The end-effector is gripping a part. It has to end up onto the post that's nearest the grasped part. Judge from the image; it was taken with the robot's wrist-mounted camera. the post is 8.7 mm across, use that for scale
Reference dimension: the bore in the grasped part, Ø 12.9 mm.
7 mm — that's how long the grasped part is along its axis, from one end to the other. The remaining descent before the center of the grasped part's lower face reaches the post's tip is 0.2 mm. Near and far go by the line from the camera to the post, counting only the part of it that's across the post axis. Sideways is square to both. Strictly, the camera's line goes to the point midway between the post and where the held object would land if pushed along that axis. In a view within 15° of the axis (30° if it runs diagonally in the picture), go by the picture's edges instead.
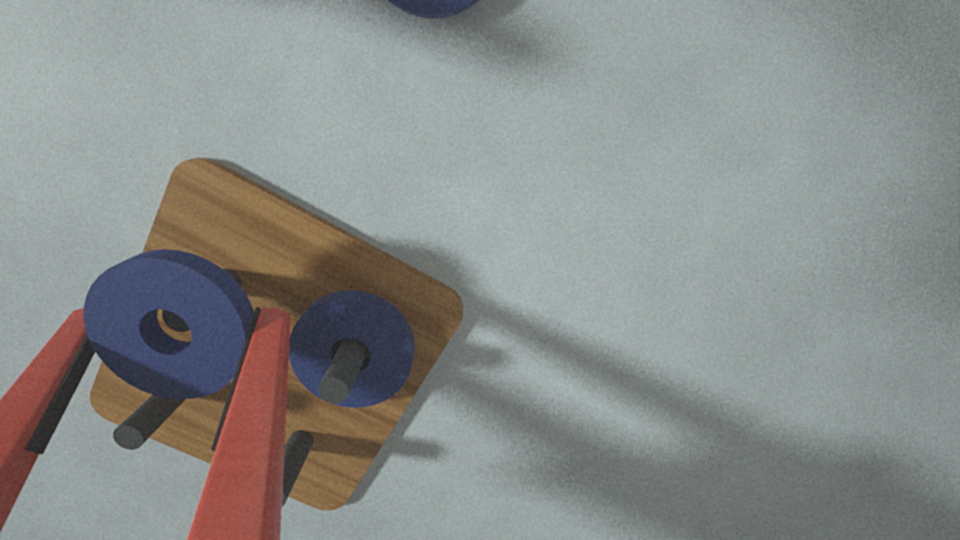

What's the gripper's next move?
It's lined up and straight, so guide it straight on.
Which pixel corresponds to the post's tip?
(178, 317)
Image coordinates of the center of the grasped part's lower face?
(182, 319)
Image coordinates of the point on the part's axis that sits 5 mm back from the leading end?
(170, 328)
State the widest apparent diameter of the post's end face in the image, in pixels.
35 px
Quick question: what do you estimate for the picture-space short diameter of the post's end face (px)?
27 px
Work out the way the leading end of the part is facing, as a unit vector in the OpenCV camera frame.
[0.00, -0.33, 0.94]
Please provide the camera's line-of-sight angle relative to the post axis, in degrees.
40 degrees
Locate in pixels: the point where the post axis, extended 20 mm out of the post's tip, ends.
(126, 356)
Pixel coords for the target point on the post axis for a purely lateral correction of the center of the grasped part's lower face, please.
(178, 317)
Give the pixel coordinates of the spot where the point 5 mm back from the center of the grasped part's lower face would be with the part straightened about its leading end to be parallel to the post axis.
(170, 328)
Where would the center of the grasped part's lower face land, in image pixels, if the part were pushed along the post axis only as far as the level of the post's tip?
(182, 319)
